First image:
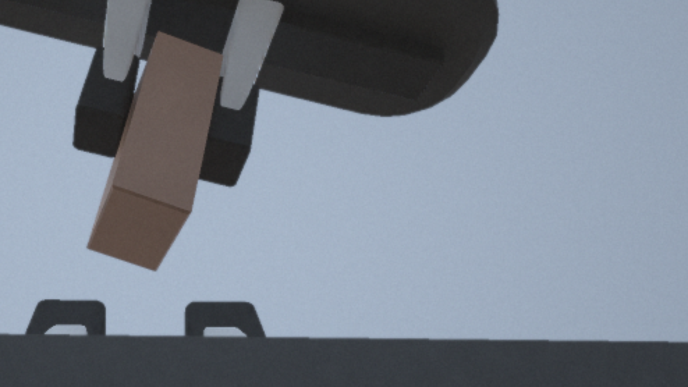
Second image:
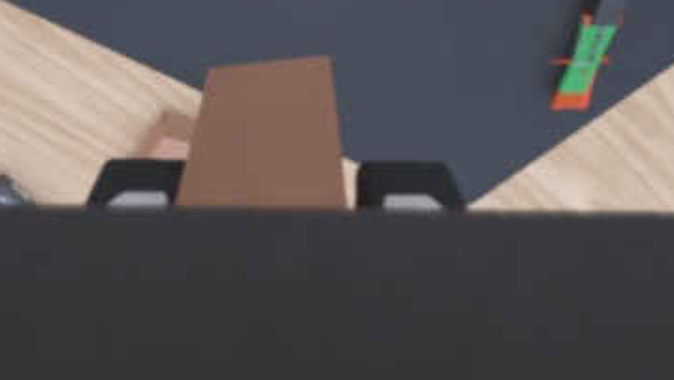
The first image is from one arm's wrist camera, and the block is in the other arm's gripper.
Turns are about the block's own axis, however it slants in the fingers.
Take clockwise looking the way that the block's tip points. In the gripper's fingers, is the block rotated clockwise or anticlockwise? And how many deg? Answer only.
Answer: 7° anticlockwise
